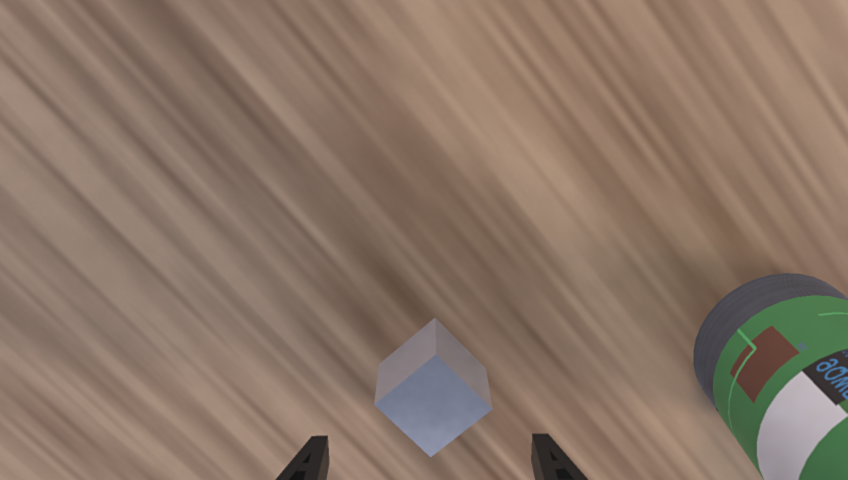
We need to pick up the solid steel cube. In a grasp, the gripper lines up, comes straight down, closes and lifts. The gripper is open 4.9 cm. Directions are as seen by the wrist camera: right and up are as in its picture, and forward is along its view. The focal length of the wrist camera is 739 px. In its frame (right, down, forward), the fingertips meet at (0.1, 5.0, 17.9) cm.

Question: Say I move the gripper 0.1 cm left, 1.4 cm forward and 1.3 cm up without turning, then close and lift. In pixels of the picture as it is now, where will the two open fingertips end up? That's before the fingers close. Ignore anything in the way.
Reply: (333, 384) and (521, 383)

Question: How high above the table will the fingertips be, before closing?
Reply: 1.0 cm

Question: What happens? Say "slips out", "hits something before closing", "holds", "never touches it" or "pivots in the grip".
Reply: holds
